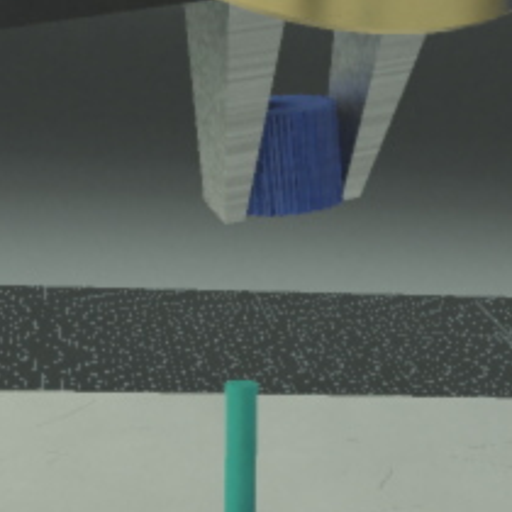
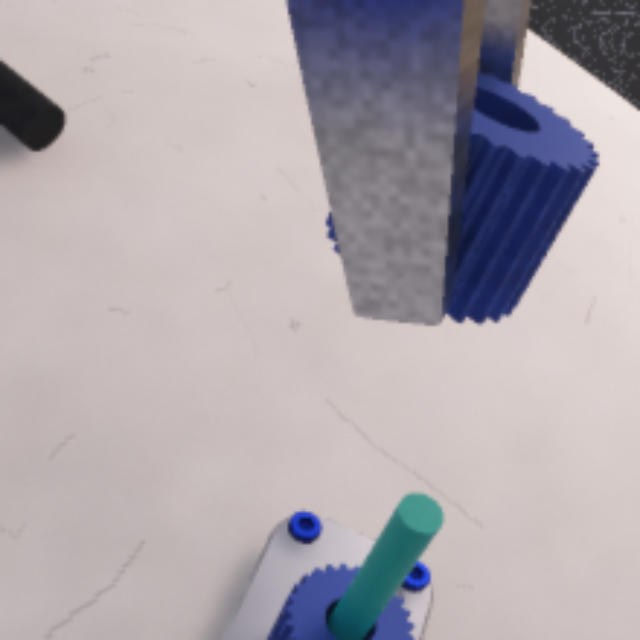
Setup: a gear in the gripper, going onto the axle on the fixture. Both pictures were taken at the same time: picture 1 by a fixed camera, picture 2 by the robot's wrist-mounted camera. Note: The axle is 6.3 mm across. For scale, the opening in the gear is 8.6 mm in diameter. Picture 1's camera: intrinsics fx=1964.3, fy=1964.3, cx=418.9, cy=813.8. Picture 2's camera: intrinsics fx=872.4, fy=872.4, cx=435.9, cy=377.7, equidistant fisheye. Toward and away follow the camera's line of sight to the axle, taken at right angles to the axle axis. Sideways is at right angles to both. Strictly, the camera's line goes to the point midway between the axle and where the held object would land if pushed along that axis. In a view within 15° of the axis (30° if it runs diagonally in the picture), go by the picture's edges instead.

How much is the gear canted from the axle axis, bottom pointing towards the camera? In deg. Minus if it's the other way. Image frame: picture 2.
+8
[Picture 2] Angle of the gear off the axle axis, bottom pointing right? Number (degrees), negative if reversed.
0
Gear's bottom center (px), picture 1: (286, 203)
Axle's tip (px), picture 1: (241, 383)
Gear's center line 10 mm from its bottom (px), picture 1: (281, 147)
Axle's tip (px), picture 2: (421, 512)
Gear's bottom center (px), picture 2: (424, 256)
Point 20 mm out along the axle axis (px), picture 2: (483, 416)
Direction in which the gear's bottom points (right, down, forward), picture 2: [-0.40, 0.73, 0.55]
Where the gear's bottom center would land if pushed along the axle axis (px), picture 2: (324, 467)
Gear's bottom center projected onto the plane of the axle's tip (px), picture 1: (281, 398)
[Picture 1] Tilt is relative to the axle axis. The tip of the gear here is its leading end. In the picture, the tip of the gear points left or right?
right
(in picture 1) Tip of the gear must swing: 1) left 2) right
1
